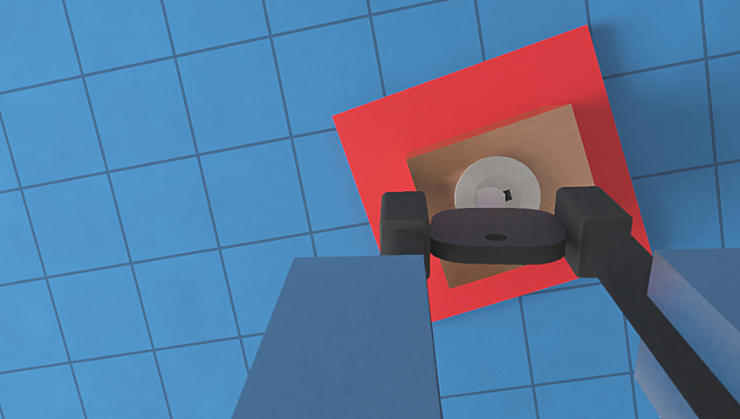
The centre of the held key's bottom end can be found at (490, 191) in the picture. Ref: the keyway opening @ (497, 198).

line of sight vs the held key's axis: 14 degrees
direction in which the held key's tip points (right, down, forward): [0.19, -0.27, 0.94]
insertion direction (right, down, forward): [0.08, -0.16, 0.98]
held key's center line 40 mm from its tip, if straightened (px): (521, 220)
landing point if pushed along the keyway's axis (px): (486, 187)
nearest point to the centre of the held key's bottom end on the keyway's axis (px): (503, 203)
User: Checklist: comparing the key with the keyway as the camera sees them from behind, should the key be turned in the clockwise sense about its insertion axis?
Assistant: No
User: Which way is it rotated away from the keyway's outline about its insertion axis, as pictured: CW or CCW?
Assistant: CW
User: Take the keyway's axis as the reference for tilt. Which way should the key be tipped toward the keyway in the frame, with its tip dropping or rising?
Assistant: dropping
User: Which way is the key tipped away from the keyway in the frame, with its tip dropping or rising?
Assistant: rising
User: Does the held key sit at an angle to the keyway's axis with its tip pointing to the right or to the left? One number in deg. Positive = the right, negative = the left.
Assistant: 6
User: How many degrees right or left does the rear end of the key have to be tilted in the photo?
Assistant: 6° right.
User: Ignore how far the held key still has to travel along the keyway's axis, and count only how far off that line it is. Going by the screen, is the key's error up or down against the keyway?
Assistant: The error is up on the screen.
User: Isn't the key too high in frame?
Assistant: Yes
